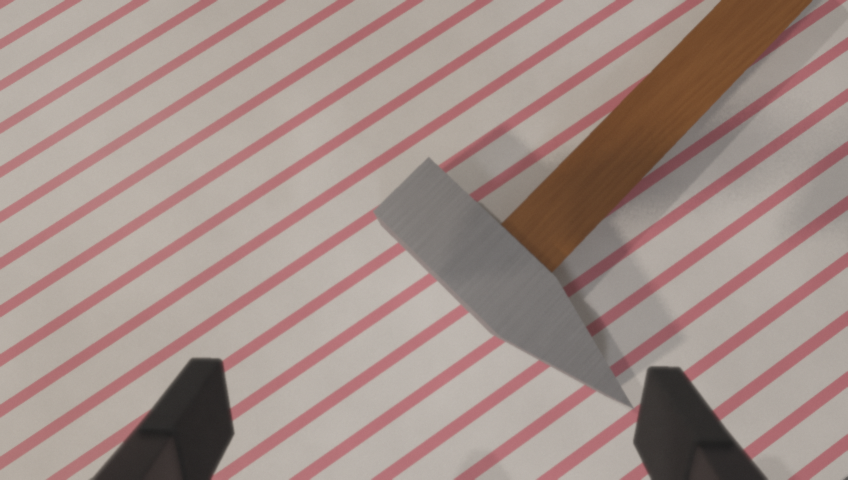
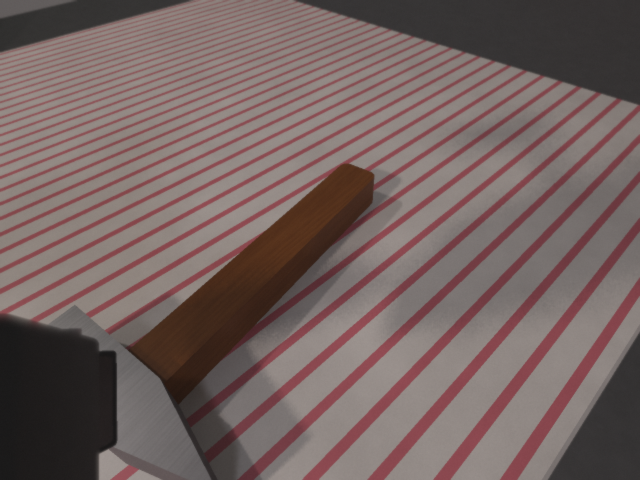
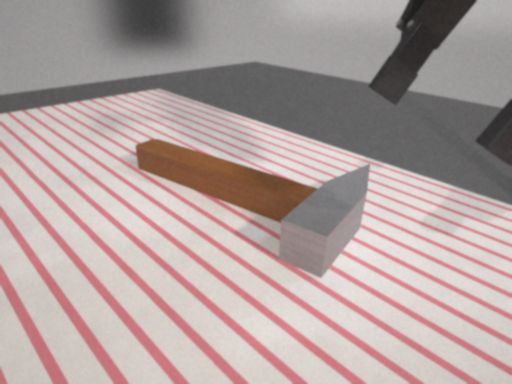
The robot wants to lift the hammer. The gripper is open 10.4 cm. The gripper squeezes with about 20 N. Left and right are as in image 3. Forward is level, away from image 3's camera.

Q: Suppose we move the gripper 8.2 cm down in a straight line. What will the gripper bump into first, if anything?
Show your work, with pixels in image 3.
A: Path of the gripper's tip: [426, 118] to [397, 233]
Height above the table: 9.3 cm to 1.2 cm
After 6.1 cm, a finger hits the hammer at [369, 171].
Answer: The hammer
